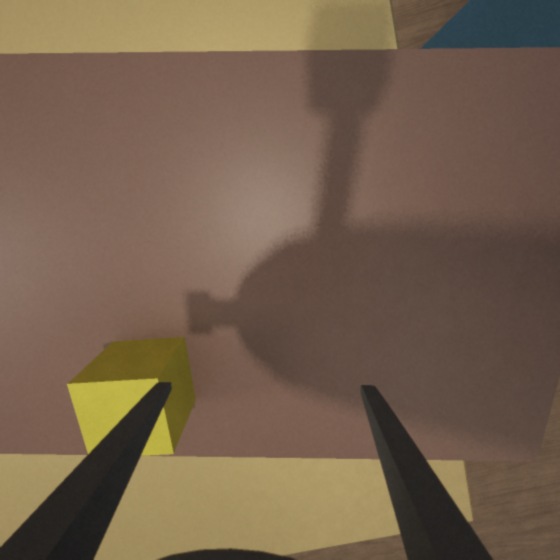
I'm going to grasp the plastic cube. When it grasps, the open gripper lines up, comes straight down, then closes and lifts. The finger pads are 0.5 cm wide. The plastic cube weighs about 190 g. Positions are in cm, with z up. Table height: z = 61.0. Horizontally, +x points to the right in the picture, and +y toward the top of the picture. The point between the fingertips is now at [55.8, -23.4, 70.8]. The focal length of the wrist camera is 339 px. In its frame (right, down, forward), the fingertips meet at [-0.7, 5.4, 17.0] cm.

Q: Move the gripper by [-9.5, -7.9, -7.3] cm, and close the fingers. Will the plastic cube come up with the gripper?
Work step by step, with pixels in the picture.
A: Open fingertips: [91, 417] and [212, 419]
Their height above the table: 2.6 cm
Way in: clear.
The fingers overlap it by 3.4 cm from their tips.
Width at the pads: 5.9 cm
Once gripped, the pads press on it head-on.
Weight: about 190 g
Center of mass: [140, 393], 2.9 cm horizontally from the middle of where it's gripped
The pads can hold that.
Answer: Yes
